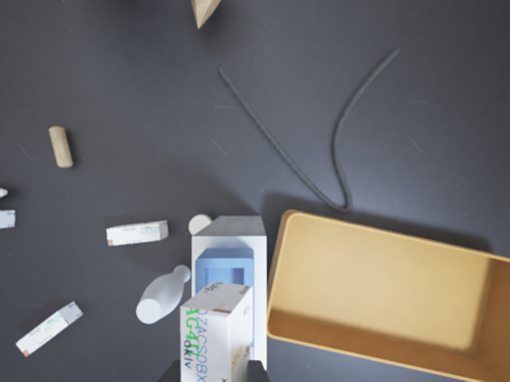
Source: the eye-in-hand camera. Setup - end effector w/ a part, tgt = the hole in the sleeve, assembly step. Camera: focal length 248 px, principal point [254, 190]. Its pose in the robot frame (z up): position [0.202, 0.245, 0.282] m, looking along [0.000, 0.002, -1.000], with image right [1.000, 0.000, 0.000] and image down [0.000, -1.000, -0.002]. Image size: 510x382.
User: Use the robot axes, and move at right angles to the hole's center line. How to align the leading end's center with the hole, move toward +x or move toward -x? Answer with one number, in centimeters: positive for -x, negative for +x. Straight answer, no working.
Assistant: 0.72
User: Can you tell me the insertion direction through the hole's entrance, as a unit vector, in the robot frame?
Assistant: [0.00, 0.00, -1.00]
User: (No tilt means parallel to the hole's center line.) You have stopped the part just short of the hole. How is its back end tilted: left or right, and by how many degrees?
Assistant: Left, 16°
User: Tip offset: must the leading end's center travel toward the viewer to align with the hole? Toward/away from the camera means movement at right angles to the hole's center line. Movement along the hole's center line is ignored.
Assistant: No
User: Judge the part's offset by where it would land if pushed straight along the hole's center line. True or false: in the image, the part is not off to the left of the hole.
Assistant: True
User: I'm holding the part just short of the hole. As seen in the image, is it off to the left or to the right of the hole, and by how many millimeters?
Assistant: To the right, 6.1 mm
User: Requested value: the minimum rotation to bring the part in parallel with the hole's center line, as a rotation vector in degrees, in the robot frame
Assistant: [-1, 17, 0]
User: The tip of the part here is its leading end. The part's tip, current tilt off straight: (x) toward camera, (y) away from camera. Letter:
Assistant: x
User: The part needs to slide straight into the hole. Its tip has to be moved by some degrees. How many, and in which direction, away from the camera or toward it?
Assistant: 4 degrees, away from the camera.
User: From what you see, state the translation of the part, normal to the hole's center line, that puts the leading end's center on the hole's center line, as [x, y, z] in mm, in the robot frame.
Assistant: [-7.2, -5.4, 0.0]
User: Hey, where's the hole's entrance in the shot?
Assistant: [224, 322]
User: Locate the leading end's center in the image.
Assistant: [232, 350]
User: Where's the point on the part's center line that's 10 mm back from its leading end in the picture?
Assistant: [222, 367]
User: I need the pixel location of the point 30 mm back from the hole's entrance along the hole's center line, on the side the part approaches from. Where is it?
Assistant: [215, 361]
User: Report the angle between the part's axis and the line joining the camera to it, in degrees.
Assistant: 39
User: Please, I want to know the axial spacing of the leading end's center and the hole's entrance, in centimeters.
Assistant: 3.11
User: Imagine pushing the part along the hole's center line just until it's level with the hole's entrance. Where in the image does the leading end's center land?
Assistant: [238, 312]
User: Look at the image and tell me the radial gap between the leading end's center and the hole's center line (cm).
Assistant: 0.89
